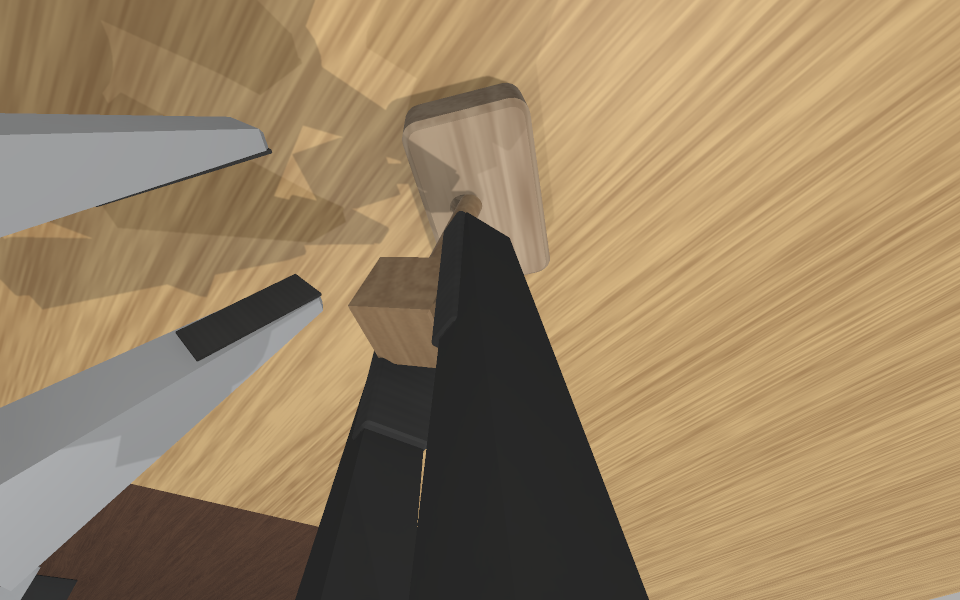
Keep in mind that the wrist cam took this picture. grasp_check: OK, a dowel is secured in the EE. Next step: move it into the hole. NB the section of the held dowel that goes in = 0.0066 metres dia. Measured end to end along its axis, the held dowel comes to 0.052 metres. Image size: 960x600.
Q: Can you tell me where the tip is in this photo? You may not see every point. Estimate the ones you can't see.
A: [471, 203]
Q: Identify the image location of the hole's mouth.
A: [463, 207]
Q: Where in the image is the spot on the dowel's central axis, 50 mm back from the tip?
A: [405, 333]
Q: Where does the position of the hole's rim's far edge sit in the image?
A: [464, 218]
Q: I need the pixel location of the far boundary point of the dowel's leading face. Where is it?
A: [472, 211]
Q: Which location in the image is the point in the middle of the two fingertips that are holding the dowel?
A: [442, 282]
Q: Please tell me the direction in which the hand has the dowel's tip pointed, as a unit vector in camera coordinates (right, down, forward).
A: [0.27, -0.70, 0.66]
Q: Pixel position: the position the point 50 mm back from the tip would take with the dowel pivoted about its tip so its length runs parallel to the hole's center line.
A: [486, 323]
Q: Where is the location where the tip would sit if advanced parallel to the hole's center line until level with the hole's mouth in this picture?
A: [471, 201]
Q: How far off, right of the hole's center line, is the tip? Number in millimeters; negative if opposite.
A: 2.4
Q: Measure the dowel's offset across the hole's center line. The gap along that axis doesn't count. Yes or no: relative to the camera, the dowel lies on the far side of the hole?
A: No
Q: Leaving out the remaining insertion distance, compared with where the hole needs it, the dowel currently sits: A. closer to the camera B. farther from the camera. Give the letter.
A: A
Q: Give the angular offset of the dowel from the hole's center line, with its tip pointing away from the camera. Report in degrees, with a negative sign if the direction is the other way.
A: -4
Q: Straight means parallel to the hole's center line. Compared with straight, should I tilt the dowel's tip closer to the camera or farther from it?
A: Farther from the camera.
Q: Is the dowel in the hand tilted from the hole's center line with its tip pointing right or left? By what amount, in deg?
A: Right, 20°
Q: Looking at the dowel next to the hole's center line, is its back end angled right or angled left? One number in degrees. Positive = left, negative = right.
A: 20
